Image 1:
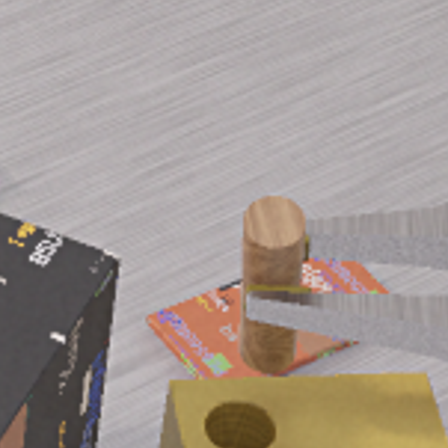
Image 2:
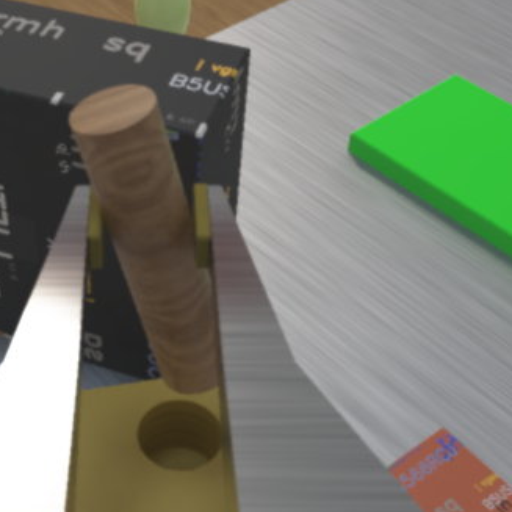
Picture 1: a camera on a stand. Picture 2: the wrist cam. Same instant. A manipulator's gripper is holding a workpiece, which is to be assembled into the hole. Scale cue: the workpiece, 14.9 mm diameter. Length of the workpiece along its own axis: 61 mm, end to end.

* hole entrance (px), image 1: [240, 427]
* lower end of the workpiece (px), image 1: [267, 348]
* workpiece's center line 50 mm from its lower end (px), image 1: [273, 246]
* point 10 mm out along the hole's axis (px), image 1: [244, 401]
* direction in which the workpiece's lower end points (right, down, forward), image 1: [0.11, 0.55, 0.83]
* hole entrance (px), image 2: [179, 432]
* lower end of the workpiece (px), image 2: [197, 366]
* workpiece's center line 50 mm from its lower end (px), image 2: [130, 164]
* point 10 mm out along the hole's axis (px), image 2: [180, 405]
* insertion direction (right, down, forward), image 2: [0.00, 0.73, 0.68]
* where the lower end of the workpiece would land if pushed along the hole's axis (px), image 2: [192, 446]
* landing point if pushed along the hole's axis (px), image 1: [254, 420]

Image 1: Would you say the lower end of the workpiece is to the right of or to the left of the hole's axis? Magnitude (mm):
right, 3.3 mm

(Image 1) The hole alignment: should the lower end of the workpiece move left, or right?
left

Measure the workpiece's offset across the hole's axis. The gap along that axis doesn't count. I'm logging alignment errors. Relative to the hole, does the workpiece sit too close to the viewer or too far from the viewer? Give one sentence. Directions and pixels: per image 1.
It sits too far from the viewer.

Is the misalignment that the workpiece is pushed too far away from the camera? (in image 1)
Yes

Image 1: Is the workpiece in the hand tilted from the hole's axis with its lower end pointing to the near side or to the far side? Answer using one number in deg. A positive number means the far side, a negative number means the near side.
+16

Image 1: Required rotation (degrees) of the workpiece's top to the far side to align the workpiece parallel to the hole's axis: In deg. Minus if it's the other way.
+16

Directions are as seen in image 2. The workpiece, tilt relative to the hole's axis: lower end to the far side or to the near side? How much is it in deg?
near side, 5°

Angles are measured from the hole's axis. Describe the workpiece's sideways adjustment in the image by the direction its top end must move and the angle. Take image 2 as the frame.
Right, 15°

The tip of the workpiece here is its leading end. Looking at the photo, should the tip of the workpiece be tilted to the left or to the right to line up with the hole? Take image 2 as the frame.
To the left.
